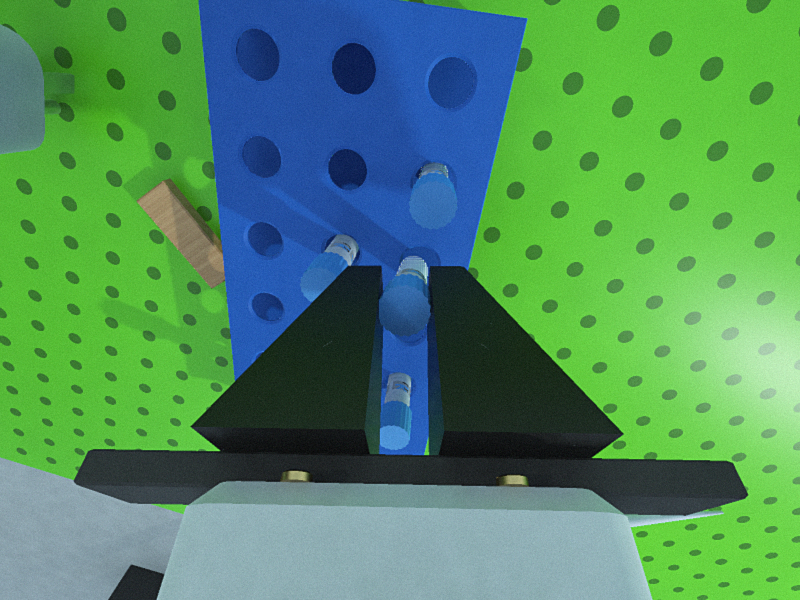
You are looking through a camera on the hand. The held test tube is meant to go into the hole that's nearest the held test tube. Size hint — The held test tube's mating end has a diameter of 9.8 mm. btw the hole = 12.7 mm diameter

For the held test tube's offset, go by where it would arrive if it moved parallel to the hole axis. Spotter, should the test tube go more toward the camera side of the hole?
Yes

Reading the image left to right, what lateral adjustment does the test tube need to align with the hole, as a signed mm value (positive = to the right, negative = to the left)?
+2.0 mm

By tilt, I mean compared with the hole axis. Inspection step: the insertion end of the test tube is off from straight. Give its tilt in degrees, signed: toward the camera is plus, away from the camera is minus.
-12°

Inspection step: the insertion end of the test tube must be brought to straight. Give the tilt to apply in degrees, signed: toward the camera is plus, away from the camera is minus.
12°
